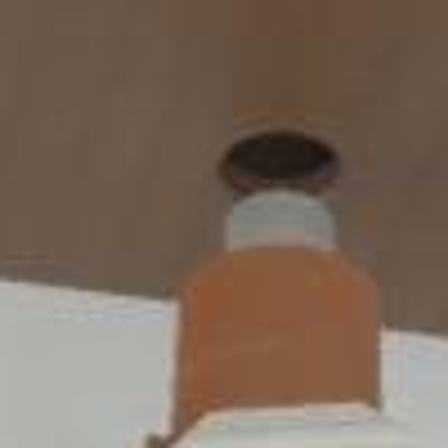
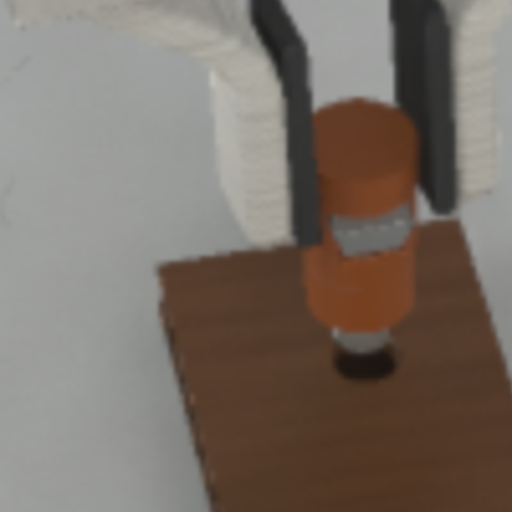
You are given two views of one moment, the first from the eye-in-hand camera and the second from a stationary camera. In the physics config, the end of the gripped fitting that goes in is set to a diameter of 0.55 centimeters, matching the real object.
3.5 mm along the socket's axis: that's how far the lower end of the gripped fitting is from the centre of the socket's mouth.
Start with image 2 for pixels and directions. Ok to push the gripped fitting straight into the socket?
Yes. It's lined up and straight, so push it straight in.
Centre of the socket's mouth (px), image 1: (280, 173)
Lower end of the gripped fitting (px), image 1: (279, 222)
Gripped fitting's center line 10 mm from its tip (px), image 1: (277, 382)
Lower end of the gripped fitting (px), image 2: (361, 332)
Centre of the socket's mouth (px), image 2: (365, 356)
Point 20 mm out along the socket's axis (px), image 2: (363, 208)
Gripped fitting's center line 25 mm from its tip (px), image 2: (357, 143)
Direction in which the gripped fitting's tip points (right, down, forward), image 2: [0.00, 0.64, 0.76]
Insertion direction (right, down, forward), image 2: [-0.01, 0.64, 0.77]
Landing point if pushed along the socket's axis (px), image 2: (361, 357)
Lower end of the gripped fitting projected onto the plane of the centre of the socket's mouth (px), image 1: (281, 169)
